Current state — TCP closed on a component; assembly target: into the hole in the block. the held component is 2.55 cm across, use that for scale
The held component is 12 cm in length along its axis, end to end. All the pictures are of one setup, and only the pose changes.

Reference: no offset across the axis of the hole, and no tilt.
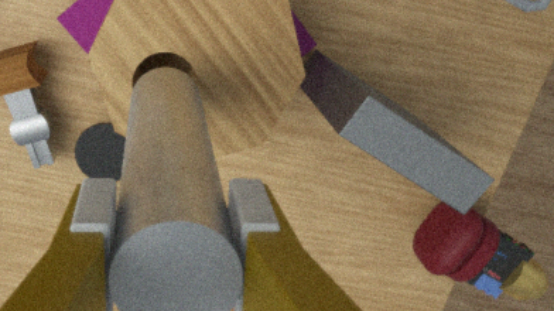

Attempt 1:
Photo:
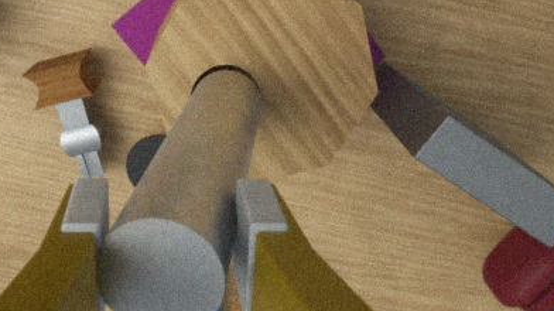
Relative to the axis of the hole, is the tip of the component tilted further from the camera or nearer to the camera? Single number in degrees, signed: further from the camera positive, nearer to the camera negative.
1
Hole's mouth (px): (225, 98)
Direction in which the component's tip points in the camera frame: [0.17, -0.35, 0.92]

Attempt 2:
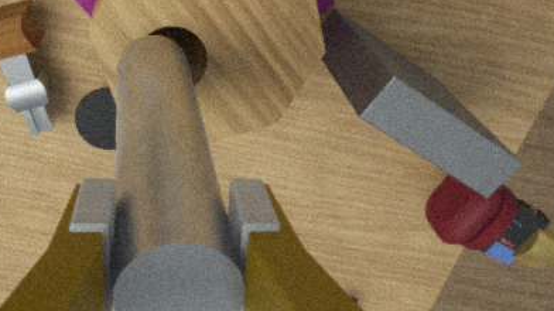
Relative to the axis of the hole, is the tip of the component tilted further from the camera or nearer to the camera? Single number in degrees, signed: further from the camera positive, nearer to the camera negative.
0
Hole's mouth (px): (171, 60)
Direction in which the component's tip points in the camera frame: [-0.08, -0.48, 0.87]

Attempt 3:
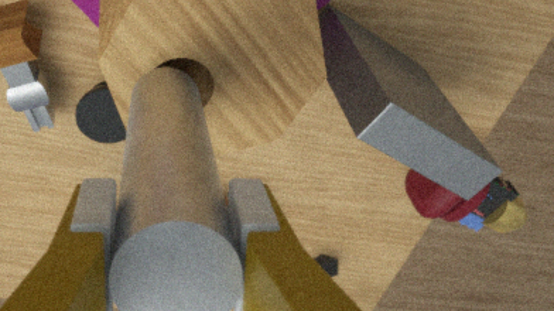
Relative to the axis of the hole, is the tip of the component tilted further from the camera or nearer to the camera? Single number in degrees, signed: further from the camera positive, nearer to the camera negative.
17
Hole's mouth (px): (179, 88)
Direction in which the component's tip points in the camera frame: [-0.04, -0.36, 0.93]

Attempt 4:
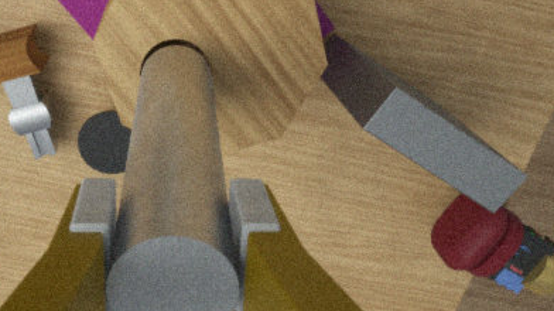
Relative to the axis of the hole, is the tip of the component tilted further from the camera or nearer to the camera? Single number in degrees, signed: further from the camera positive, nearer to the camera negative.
-3
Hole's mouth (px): (175, 73)
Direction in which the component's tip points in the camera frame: [0.00, -0.44, 0.90]

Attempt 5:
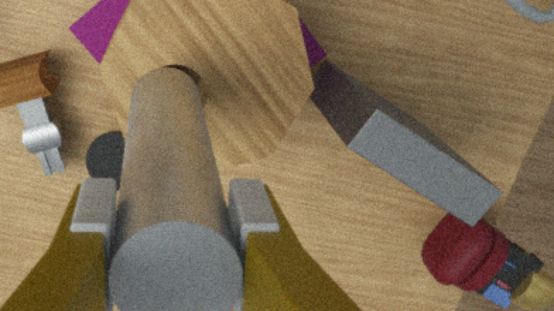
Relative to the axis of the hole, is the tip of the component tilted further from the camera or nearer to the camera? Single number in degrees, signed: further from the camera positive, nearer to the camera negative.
0
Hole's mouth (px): (174, 96)
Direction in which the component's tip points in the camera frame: [-0.04, -0.36, 0.93]
